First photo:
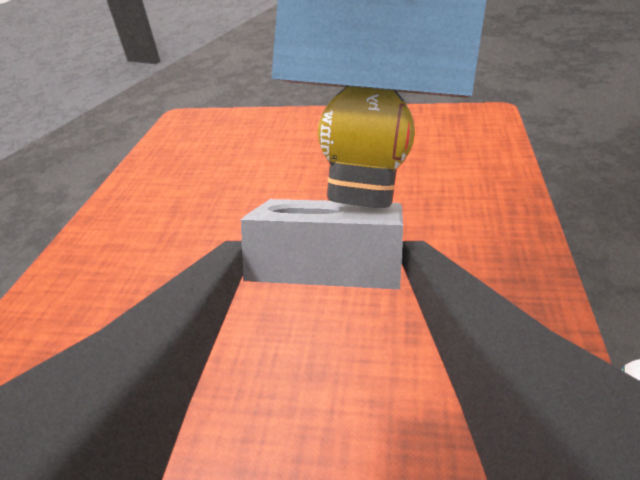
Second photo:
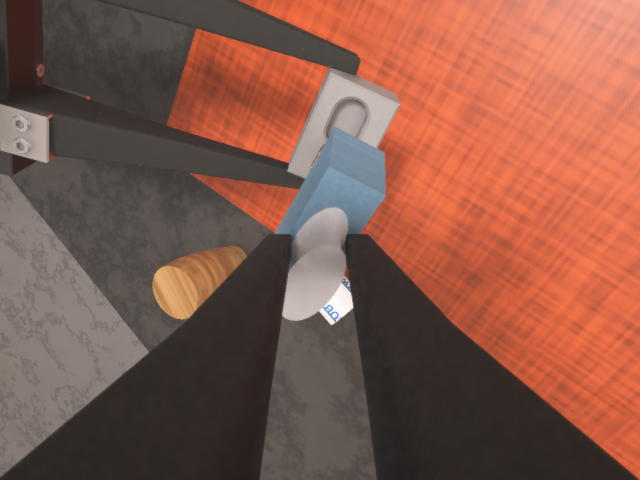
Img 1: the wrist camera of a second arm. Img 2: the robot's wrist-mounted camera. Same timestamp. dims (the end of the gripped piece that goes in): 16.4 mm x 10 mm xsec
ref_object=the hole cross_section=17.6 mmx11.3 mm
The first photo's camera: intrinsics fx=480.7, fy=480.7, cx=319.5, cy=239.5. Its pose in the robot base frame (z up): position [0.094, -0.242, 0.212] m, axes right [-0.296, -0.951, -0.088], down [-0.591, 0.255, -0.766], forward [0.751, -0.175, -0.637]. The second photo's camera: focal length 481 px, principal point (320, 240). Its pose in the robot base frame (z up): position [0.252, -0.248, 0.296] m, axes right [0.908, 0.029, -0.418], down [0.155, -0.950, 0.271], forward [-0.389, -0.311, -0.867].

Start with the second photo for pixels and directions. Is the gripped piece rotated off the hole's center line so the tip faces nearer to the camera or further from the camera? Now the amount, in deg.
4° nearer

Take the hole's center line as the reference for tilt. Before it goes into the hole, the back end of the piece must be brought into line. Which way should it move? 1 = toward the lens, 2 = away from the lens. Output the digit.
1

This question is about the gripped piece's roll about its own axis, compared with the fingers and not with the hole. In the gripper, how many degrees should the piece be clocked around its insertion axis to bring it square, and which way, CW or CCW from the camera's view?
27° CCW

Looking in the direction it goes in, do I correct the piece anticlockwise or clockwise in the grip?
anticlockwise

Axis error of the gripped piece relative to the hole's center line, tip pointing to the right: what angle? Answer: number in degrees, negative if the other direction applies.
3

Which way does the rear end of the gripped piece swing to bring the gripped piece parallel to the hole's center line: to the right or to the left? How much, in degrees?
3° right

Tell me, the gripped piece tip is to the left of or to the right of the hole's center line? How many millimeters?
6 mm left

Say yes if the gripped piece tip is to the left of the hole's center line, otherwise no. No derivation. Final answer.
Yes

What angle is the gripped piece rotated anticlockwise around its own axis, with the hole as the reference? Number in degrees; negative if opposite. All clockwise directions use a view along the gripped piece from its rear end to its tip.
-4

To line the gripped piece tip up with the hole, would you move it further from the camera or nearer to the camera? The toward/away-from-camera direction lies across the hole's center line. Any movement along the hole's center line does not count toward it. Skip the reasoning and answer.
Nearer

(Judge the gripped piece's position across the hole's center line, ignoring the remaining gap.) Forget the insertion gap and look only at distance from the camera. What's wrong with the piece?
Too far from the camera.

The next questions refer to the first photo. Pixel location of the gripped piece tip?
(358, 202)

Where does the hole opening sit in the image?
(306, 208)

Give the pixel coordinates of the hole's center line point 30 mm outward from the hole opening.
(305, 84)

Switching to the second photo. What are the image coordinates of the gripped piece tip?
(329, 161)

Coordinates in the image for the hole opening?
(346, 125)

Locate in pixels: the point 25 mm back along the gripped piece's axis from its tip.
(324, 196)

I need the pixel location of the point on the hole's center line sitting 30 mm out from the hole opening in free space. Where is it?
(348, 156)

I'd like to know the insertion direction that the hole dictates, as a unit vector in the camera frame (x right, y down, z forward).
[0.03, -0.50, 0.87]

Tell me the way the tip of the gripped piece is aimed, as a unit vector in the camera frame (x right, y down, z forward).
[0.08, -0.56, 0.82]

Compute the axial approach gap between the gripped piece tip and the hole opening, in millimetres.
2

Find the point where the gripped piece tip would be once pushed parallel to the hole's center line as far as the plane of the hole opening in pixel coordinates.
(329, 159)

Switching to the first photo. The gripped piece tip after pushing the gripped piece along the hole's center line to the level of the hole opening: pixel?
(358, 210)
